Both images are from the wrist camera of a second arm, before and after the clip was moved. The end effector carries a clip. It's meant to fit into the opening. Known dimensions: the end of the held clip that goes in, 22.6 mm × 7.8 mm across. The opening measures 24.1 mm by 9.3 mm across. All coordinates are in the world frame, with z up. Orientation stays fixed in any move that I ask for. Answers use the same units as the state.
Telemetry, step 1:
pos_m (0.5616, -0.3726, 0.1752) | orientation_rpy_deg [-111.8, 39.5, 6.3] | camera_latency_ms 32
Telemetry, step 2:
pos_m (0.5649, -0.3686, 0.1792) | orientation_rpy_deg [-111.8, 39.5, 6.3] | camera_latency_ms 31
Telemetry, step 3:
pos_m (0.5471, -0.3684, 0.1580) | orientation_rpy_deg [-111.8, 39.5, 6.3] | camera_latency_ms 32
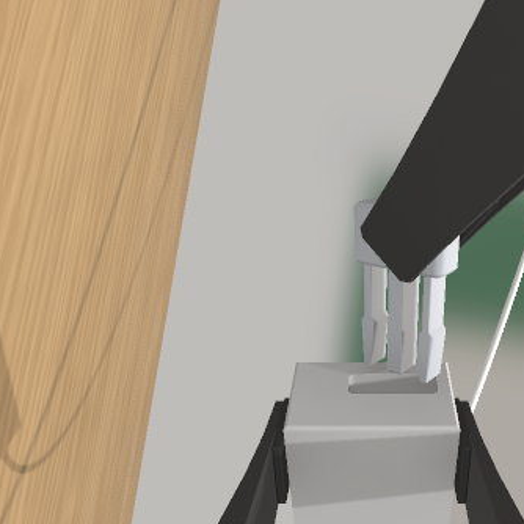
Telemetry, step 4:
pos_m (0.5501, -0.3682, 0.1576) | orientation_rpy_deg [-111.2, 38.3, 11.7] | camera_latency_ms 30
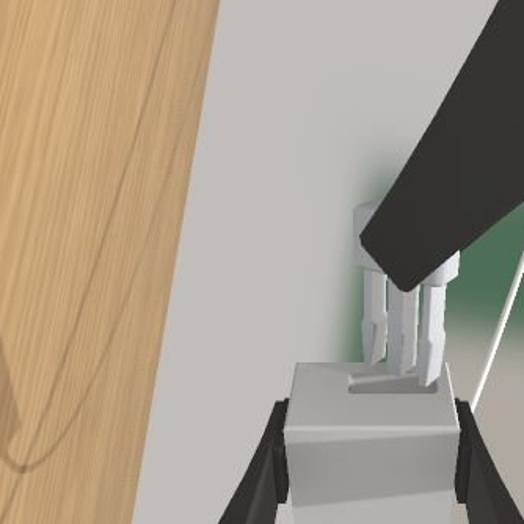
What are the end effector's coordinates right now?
(0.5501, -0.3682, 0.1576)

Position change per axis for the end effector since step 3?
(0.0030, 0.0002, -0.0004)
